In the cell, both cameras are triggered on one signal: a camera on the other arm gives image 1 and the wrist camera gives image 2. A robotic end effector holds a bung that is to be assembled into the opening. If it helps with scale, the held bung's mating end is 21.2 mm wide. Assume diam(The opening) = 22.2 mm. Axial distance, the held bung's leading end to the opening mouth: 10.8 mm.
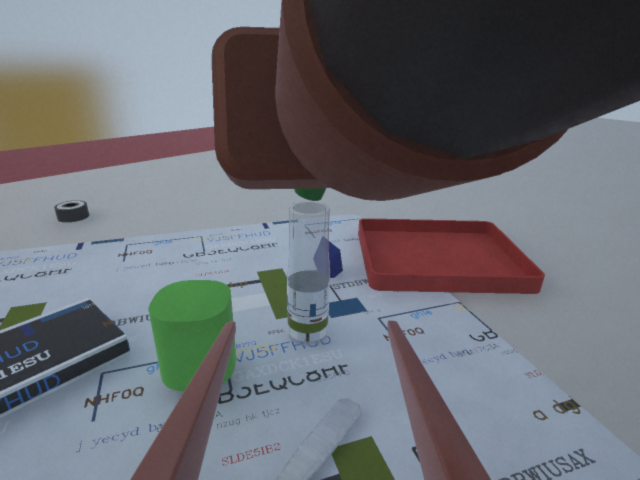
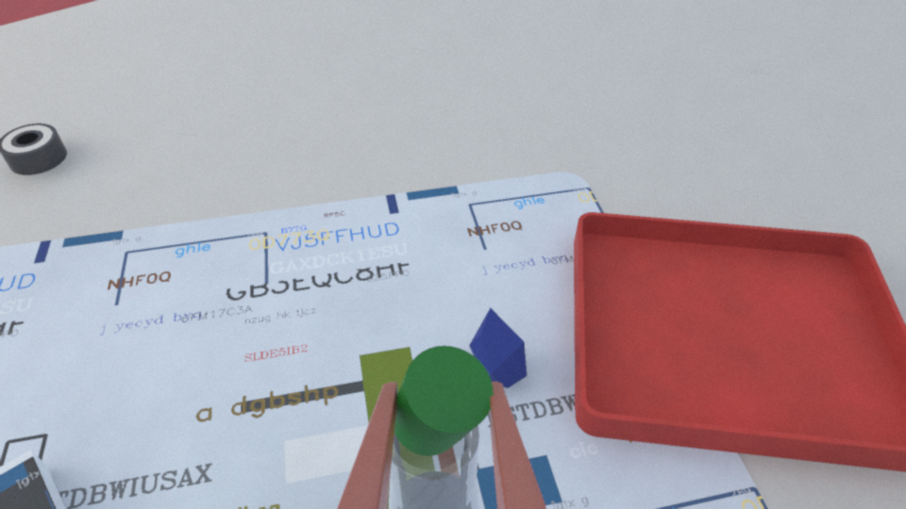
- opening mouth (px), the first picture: (309, 207)
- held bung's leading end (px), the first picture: (308, 193)
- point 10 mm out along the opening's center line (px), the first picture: (309, 193)
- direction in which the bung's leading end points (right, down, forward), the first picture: [-0.31, 0.80, 0.51]
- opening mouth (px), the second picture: (431, 433)
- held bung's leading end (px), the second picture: (426, 420)
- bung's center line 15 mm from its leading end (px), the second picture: (440, 400)
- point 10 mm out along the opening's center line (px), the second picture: (430, 415)
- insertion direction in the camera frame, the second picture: [-0.01, 0.70, 0.72]
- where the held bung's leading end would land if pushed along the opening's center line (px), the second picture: (427, 440)
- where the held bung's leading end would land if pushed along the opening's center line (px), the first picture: (308, 208)

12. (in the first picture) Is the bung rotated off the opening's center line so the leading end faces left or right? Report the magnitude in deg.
16.3 degrees left

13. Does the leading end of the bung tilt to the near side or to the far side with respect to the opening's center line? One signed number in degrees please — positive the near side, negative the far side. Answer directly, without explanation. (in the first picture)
-7.7

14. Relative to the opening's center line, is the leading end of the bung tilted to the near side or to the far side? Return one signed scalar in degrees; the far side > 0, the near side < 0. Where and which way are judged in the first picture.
7.7

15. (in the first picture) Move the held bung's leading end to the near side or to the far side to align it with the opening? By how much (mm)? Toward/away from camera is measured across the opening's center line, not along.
2.2 mm to the far side

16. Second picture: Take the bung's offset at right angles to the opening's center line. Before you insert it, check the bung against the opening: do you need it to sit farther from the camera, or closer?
Farther

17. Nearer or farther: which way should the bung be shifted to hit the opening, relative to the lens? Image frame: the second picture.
Farther
